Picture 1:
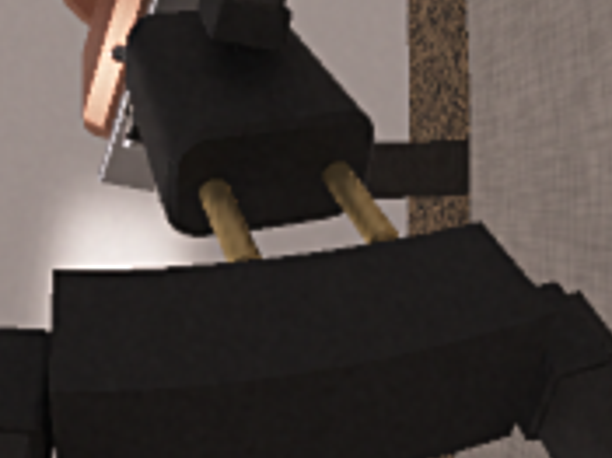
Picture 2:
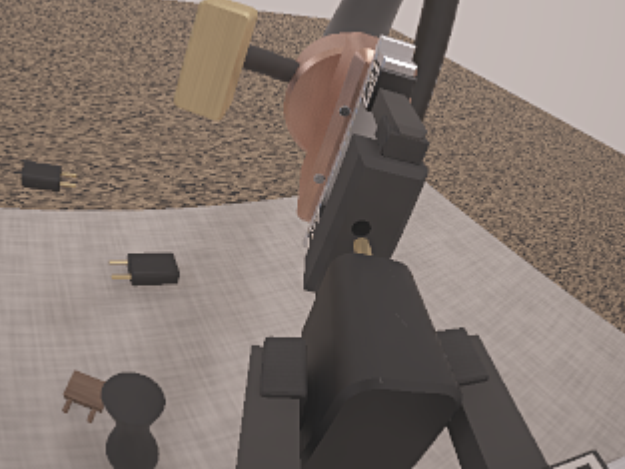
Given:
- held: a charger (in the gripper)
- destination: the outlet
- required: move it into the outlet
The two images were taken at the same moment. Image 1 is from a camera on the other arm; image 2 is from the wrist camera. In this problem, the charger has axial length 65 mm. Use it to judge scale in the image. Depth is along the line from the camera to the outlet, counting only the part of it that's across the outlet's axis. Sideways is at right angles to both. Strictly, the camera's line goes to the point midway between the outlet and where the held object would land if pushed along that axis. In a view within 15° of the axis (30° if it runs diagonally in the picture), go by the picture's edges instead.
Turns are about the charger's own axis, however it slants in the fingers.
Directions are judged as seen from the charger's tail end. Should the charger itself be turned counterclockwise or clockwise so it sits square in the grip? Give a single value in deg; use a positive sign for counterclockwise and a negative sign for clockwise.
14.8
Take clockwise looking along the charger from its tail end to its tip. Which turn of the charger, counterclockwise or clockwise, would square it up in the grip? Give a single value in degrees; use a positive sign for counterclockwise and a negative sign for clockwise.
14.8
